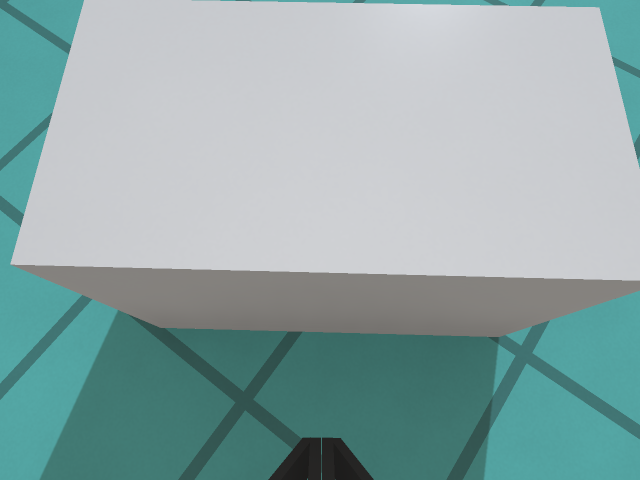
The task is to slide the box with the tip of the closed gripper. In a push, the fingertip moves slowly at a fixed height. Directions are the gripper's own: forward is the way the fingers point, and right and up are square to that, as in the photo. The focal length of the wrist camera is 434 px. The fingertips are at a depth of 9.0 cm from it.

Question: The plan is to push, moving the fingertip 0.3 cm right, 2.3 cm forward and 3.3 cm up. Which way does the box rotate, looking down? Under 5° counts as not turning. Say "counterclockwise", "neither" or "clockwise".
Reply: neither

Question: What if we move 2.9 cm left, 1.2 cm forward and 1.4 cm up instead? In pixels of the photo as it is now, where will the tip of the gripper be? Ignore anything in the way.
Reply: (193, 363)

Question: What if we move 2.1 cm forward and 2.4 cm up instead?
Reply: (322, 305)

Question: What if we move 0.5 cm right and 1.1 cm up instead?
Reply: (348, 404)
